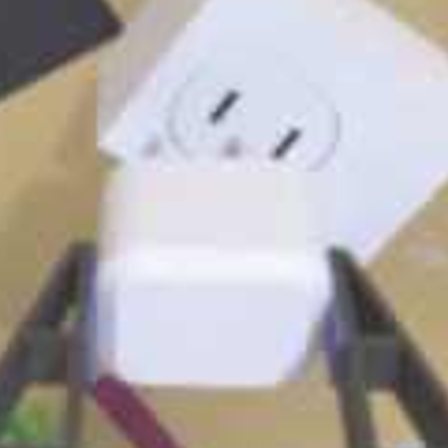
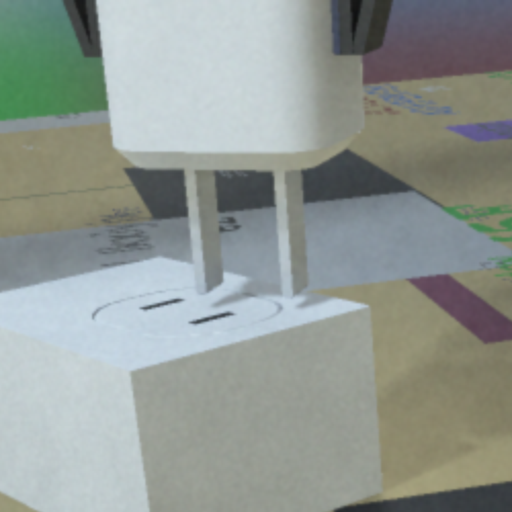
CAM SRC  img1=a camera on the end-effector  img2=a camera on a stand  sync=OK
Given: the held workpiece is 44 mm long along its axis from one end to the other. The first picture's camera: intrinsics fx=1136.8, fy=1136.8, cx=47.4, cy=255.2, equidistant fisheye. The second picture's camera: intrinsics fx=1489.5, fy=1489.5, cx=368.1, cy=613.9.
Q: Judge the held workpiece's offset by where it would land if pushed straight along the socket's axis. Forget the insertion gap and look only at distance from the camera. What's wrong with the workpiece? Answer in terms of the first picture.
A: Too far from the camera.
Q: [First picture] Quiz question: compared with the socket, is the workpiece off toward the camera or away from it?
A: Away from it
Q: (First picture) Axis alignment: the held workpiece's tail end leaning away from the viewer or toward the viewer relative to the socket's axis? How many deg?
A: Toward, 1°
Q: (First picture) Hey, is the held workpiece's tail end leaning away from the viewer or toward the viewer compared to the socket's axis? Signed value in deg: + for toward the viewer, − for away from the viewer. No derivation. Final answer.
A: 1
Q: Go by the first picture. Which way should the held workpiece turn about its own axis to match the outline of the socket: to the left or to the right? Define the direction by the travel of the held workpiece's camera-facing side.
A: Right
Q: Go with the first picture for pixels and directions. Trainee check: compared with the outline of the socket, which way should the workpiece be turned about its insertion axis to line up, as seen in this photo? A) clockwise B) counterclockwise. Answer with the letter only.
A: A
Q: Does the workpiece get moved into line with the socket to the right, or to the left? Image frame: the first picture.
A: right
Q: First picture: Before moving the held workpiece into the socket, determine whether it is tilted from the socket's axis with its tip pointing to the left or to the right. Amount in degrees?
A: Right, 1°
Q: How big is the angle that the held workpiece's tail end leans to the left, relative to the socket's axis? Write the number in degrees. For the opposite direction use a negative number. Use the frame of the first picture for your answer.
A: 1
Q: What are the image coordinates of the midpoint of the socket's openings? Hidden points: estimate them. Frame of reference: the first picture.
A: (255, 125)
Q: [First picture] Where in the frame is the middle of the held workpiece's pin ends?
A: (201, 151)
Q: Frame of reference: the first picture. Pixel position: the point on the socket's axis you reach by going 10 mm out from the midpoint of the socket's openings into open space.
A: (261, 160)
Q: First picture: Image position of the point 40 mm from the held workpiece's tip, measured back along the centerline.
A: (211, 312)
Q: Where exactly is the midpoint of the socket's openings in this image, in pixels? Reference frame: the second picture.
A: (186, 311)
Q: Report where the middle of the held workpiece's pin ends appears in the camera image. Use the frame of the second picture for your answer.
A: (252, 291)
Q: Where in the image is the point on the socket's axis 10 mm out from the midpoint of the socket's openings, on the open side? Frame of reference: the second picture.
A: (177, 238)
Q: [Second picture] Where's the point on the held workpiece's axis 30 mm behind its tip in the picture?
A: (234, 61)
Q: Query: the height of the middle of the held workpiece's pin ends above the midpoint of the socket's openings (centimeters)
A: 0.19 cm
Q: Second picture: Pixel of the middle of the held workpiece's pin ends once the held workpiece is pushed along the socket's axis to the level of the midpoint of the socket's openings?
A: (254, 304)
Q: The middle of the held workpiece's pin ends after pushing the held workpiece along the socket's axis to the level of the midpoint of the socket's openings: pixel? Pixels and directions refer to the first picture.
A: (201, 144)
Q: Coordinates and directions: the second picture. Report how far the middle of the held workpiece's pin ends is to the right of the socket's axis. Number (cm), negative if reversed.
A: 0.94
